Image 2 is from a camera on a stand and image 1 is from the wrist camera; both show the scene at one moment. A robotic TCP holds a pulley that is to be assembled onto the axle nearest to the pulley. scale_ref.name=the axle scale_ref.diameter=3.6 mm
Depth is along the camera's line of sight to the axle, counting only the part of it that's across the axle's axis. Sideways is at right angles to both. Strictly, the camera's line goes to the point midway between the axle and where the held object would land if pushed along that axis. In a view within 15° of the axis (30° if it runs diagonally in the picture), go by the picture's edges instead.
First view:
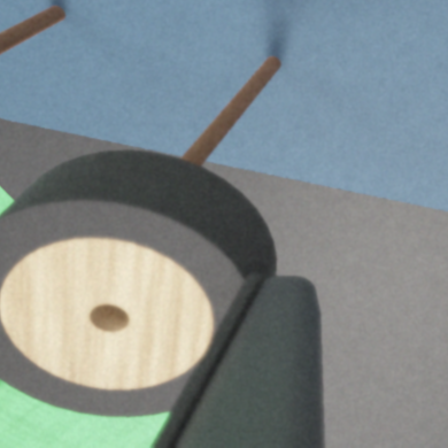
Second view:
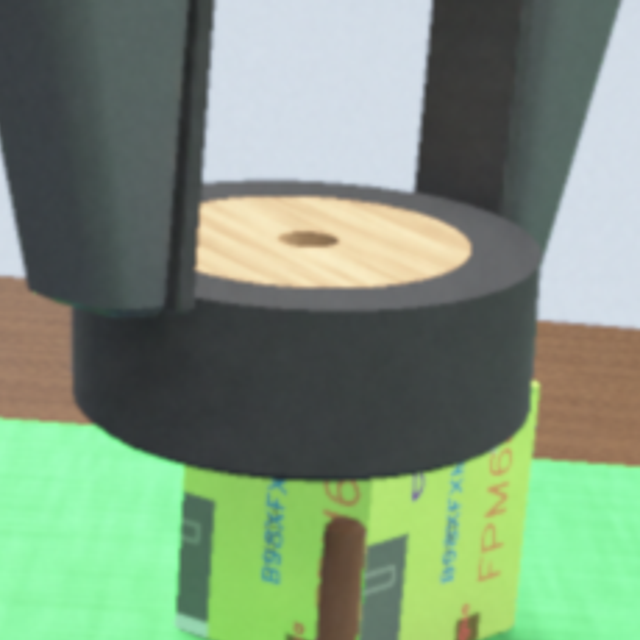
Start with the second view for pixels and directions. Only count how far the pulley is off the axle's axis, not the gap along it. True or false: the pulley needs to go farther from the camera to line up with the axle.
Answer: False
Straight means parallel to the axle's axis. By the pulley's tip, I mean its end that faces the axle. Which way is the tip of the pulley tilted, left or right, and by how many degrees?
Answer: Right, 2 degrees
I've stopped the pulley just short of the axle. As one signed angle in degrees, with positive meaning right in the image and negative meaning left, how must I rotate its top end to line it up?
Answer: 2°
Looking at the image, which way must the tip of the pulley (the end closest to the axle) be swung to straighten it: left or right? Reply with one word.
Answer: left
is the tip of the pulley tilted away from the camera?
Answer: yes
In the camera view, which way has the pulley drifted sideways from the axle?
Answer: To the left
